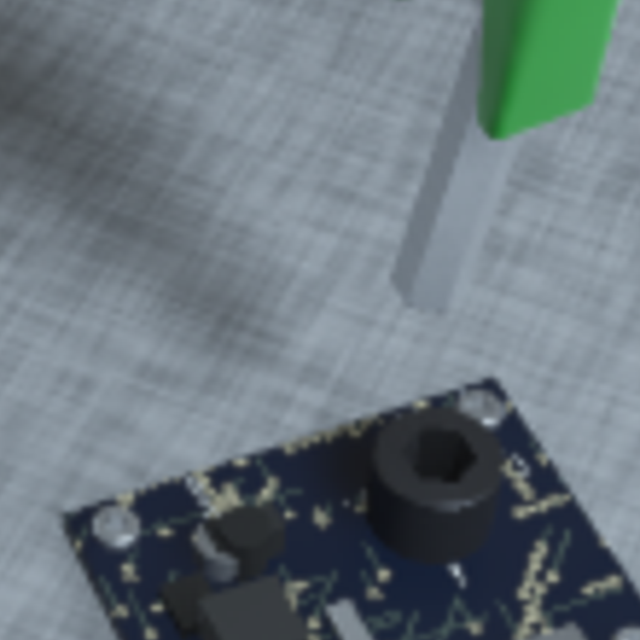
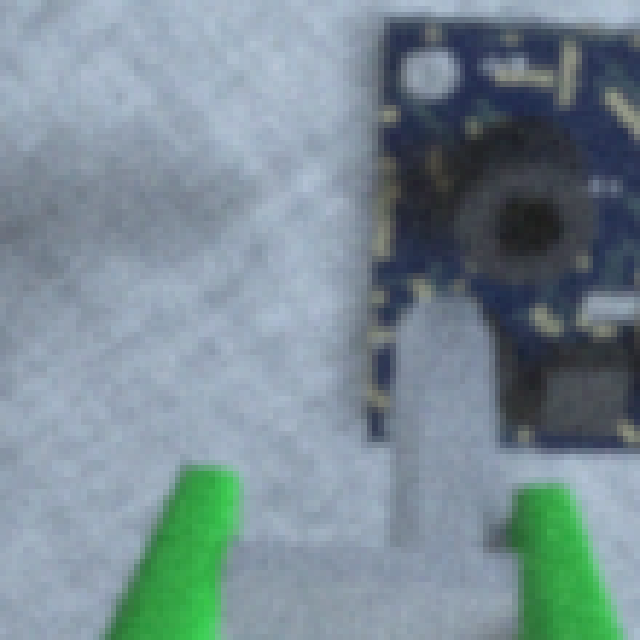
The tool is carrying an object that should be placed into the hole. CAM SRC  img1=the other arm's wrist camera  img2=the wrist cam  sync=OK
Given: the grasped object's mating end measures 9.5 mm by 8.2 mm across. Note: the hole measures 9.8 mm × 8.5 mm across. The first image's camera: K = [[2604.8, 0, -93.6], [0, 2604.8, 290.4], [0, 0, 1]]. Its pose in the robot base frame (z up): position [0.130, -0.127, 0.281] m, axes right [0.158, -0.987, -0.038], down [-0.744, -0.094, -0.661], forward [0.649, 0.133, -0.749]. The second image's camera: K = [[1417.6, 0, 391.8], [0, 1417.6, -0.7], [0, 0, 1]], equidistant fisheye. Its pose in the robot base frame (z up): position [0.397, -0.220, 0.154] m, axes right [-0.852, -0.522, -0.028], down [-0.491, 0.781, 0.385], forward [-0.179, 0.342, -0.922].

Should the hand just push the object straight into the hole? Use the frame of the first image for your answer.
No. Swing the object's back end 7° to the left and 5° toward the viewer, pivoting on its tip. Move the object 5.3 mm to the right and 8.2 mm toward the viewer. Then push it straight in.
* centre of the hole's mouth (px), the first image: (439, 454)
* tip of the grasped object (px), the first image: (425, 290)
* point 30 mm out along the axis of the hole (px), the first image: (468, 301)
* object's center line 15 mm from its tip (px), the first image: (456, 203)
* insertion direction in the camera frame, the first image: [0.04, 0.66, 0.75]
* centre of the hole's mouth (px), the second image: (526, 227)
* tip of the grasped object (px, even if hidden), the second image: (443, 330)
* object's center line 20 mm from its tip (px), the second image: (444, 430)
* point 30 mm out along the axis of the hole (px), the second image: (542, 388)
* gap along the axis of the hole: 21.5 mm
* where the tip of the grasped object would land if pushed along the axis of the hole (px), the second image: (442, 221)
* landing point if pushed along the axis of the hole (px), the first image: (407, 398)
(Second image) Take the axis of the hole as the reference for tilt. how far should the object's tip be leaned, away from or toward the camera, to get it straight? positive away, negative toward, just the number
-9°
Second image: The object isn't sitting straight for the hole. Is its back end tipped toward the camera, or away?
Toward
